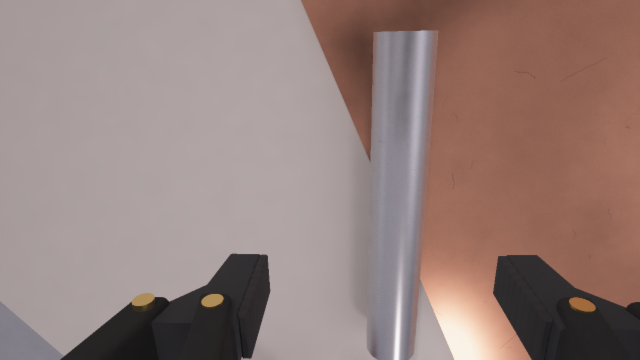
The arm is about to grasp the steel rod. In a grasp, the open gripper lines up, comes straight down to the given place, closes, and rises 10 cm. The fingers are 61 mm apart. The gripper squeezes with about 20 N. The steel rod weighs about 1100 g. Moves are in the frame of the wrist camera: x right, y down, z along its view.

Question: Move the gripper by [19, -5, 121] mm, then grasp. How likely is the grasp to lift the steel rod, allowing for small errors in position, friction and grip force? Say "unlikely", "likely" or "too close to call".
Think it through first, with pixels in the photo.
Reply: Open fingertips: [328, 215] and [435, 215]
Their height above the table: 14 mm
Way in: clear.
The fingers overlap it by 17 mm from their tips.
Width at the pads: 30 mm
Once gripped, the pads press on it head-on.
Weight: about 1100 g
Center of mass: [396, 210], 4 mm horizontally from the middle of where it's gripped
The pads can hold that.
Answer: likely

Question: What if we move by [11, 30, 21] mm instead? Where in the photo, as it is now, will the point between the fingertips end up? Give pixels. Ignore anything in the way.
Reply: [404, 350]

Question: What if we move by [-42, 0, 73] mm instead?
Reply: [263, 236]

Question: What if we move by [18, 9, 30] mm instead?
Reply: [418, 278]

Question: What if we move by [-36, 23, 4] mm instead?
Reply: [251, 351]

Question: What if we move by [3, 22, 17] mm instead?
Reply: [383, 331]

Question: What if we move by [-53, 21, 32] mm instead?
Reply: [215, 311]
